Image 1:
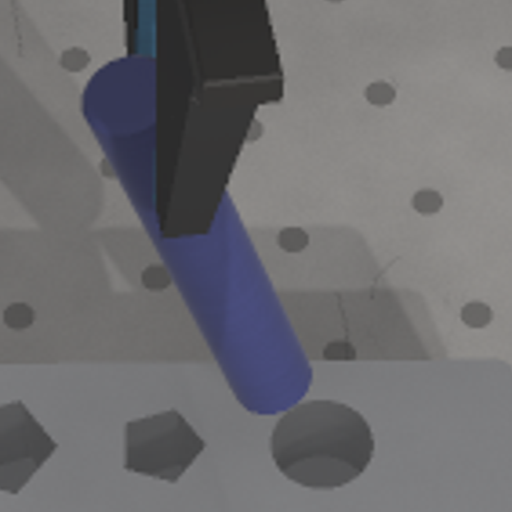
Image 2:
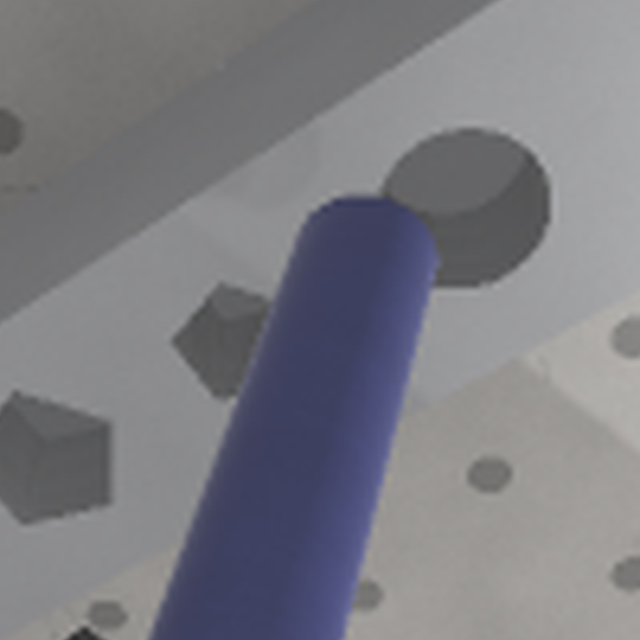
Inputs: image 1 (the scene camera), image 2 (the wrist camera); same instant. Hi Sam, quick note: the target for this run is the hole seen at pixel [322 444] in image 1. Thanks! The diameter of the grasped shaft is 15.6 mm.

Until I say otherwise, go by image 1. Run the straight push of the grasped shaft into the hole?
No. Tilt the grasped shaft's tail end 14° right, pivoting on its tip. Shift the grasped shaft 9 mm right and 7 mm closer to the camera. Then push it straight in.
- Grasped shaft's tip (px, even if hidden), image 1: (273, 382)
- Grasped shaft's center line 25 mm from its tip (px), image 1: (238, 313)
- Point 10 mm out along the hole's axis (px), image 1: (322, 417)
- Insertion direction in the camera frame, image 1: [0.00, 0.42, 0.91]
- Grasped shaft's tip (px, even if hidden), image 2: (367, 251)
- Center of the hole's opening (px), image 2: (463, 211)
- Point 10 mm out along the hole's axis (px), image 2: (471, 248)
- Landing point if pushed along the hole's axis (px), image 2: (363, 207)
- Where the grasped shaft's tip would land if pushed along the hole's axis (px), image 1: (274, 414)
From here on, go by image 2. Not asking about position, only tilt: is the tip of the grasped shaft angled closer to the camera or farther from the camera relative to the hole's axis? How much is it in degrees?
6° closer
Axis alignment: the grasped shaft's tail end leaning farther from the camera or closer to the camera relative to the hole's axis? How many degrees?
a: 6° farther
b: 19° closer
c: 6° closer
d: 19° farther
a
